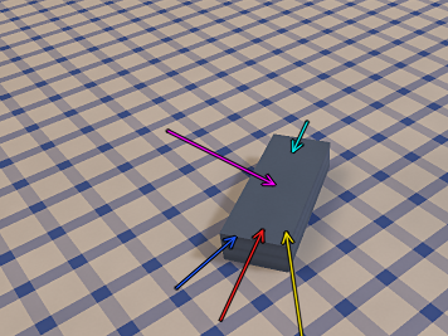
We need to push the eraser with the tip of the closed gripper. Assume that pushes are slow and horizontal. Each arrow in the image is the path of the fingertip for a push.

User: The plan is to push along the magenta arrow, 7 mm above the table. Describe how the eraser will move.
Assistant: It slides, and turns clockwise by about 30° (seen from above).
